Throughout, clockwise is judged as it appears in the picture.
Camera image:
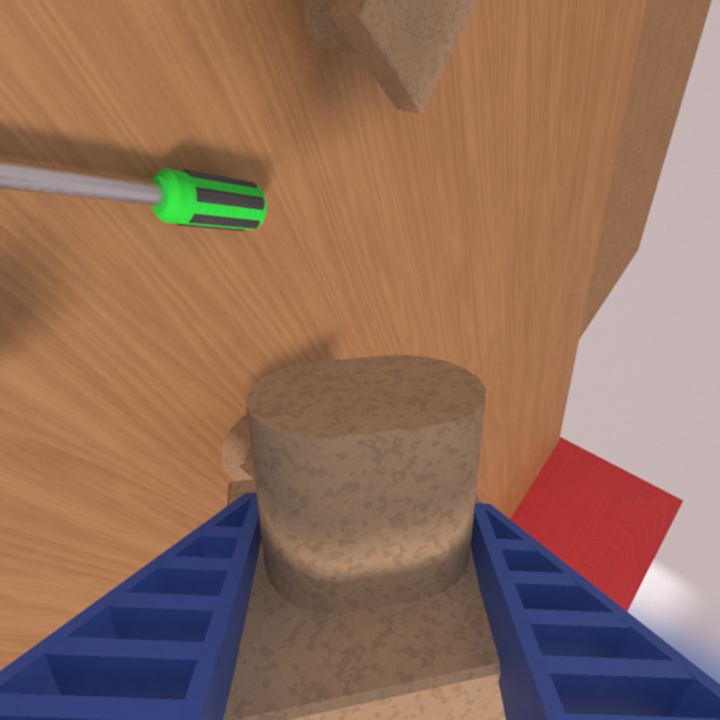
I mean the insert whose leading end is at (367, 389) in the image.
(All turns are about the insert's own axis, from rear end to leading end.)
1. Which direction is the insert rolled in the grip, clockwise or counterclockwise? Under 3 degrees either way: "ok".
counterclockwise
